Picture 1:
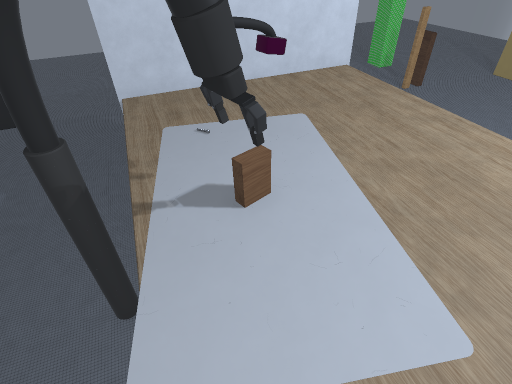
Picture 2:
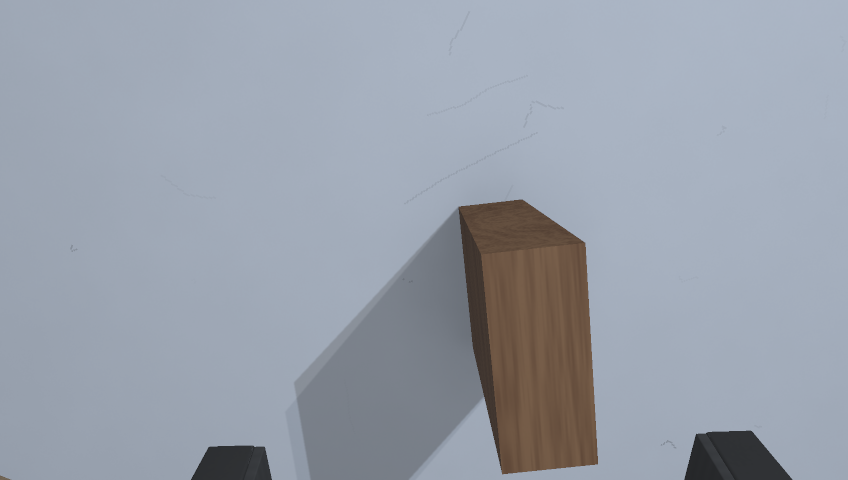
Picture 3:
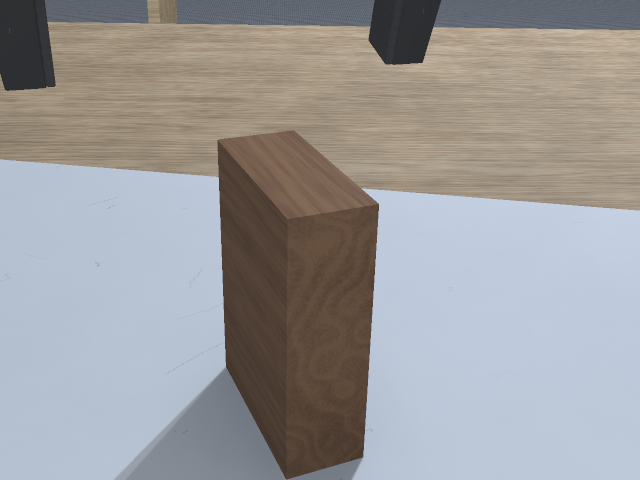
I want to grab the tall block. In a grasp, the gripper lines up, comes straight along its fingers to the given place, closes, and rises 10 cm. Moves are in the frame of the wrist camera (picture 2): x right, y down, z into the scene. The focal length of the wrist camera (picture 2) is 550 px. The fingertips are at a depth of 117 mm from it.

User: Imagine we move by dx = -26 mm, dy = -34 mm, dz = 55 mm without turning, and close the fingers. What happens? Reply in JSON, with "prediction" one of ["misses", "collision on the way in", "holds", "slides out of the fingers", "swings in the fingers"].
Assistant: {"prediction": "collision on the way in"}

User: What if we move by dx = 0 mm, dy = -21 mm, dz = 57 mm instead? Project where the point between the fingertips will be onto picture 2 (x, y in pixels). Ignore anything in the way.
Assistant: (461, 325)

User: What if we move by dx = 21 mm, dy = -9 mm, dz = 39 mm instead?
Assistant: (538, 377)

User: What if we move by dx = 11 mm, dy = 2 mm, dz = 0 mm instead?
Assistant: (533, 473)

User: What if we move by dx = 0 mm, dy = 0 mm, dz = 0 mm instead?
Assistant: (480, 463)

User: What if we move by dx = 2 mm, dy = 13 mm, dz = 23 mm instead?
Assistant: (477, 475)

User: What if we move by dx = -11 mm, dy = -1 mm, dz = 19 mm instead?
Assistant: (428, 428)
